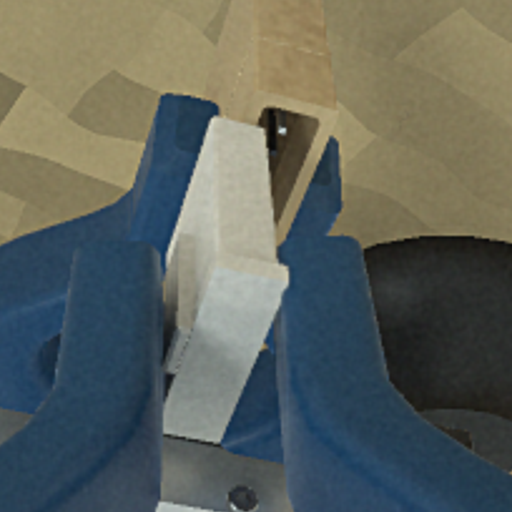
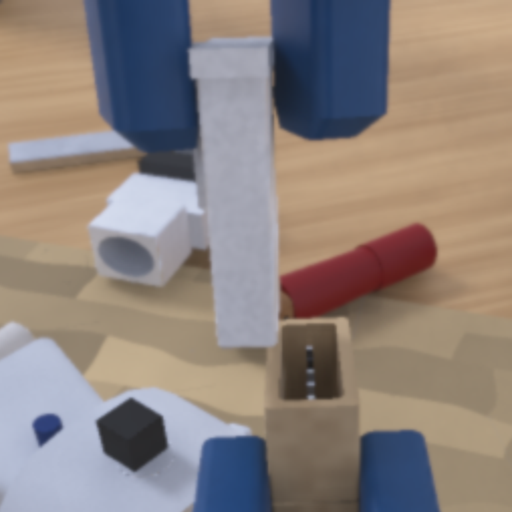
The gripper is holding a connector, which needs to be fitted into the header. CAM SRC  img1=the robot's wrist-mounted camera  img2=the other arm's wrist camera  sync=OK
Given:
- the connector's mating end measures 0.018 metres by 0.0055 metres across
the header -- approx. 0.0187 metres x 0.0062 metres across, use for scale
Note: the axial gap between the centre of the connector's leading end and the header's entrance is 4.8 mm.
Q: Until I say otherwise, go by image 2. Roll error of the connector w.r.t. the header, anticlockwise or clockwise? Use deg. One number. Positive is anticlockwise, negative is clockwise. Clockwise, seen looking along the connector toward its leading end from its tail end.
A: 0
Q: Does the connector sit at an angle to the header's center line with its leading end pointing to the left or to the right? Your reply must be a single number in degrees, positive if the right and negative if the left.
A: -1
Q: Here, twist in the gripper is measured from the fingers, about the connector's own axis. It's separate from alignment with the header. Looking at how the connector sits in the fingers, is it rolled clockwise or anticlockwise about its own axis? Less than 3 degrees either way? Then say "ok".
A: clockwise
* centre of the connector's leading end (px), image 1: (213, 194)
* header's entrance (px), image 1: (264, 183)
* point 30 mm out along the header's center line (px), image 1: (273, 392)
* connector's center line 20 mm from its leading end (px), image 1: (216, 325)
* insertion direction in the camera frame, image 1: [0.02, -0.66, 0.75]
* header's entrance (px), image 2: (310, 358)
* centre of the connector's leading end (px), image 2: (251, 315)
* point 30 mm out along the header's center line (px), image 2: (298, 32)
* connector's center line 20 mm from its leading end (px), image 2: (239, 100)
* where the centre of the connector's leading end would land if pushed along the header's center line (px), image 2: (255, 358)
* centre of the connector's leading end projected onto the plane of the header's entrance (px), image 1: (214, 167)
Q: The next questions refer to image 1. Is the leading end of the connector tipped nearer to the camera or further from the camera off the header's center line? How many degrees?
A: further, 2 degrees
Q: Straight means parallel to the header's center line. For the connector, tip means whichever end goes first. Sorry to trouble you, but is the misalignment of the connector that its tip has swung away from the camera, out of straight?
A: Yes
